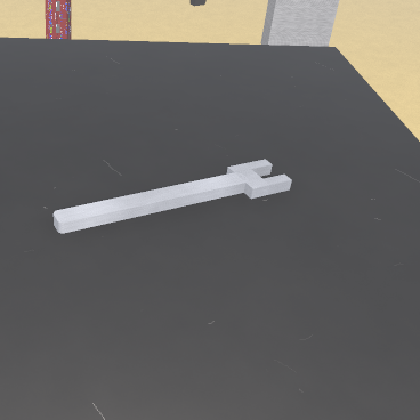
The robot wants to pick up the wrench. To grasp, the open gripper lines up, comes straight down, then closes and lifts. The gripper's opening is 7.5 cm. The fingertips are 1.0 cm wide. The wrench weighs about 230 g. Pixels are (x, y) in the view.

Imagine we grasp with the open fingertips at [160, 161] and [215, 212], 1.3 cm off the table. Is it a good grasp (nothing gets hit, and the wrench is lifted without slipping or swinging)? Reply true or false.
false
